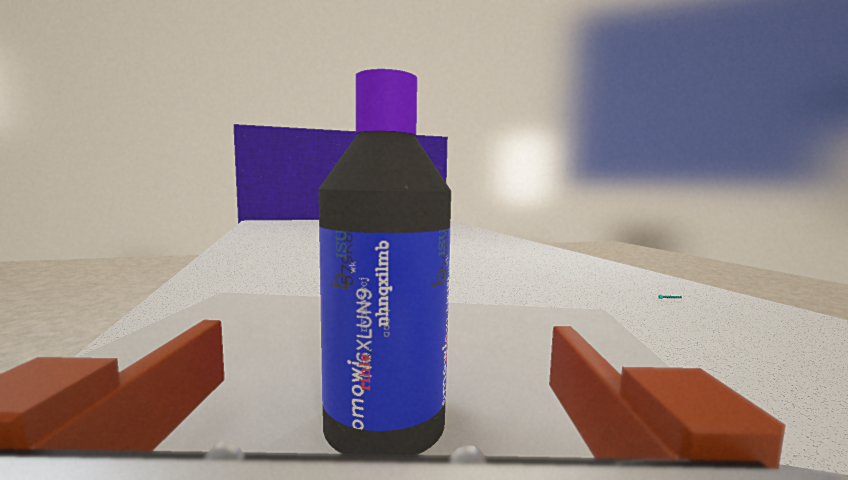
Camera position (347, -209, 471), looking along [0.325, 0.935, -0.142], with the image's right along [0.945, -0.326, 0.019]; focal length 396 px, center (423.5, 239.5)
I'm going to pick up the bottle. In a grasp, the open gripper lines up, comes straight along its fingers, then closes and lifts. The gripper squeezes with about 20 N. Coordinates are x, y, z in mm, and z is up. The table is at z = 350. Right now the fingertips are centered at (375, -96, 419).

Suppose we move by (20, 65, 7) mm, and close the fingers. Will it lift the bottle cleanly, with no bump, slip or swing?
Yes.

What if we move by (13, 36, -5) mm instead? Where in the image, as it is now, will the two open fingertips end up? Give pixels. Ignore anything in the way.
(274, 321) and (520, 325)

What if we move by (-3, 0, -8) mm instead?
(215, 374) and (539, 379)

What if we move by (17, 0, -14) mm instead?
(285, 383) and (590, 388)

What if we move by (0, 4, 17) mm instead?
(224, 290) and (544, 296)

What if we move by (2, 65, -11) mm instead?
(250, 315) and (465, 319)

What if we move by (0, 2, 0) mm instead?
(226, 346) and (545, 352)

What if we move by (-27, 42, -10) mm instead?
(165, 337) and (422, 342)

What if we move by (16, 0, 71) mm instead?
(271, 116) and (609, 122)
